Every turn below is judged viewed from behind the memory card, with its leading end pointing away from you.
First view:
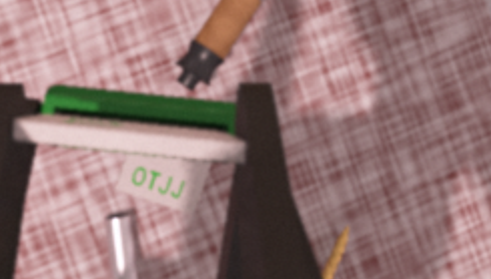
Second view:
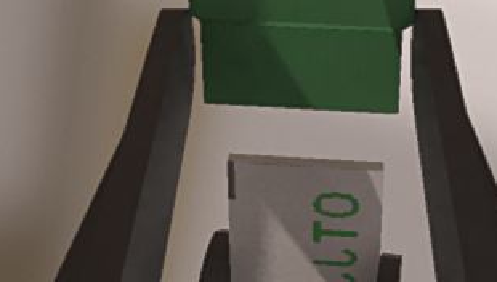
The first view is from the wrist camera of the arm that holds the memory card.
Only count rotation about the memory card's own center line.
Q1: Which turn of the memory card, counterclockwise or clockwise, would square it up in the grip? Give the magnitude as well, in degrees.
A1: counterclockwise, 6 deg
